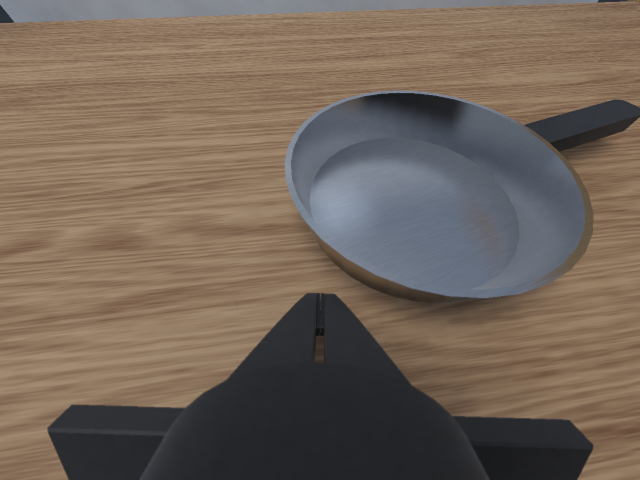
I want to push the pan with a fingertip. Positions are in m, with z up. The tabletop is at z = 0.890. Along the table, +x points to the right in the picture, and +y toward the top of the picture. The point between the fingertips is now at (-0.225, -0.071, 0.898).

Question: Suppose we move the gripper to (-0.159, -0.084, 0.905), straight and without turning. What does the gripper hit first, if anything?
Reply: Nothing
